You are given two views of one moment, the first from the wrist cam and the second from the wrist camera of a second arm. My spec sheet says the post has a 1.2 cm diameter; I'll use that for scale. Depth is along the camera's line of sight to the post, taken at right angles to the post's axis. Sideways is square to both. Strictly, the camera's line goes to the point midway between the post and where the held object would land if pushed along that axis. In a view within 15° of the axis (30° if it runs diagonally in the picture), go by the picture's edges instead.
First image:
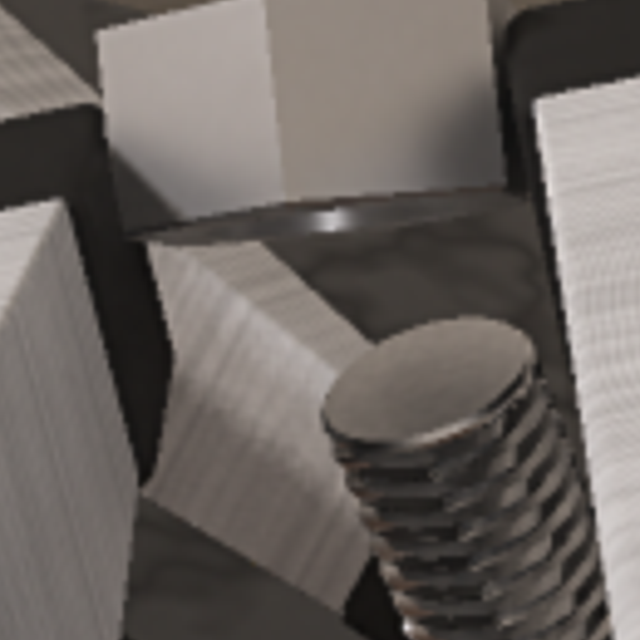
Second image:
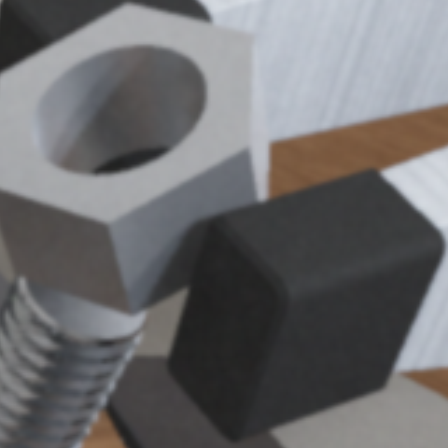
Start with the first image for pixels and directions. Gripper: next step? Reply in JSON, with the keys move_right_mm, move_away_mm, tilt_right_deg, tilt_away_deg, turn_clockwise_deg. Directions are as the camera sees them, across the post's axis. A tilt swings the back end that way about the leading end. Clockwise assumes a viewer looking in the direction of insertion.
{"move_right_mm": 1.5, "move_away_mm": -0.3, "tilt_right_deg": -15, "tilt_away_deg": -30, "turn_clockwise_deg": 0}
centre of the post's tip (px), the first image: (424, 377)
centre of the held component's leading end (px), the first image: (332, 220)
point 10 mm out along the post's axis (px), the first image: (362, 214)
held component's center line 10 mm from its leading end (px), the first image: (311, 22)
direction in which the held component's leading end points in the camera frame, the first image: [0.11, 0.99, -0.05]
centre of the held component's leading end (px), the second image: (142, 209)
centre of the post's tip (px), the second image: (86, 290)
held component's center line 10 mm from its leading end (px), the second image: (118, 111)
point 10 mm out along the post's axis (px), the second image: (133, 196)
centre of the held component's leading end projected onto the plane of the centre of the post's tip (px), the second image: (93, 303)
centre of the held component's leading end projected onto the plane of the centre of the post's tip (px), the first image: (396, 385)
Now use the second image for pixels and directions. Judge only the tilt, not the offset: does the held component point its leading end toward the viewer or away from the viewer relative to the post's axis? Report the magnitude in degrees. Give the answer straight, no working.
away, 18°
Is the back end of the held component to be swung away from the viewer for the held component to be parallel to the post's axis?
yes
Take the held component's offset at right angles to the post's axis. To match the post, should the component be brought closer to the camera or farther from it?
Farther
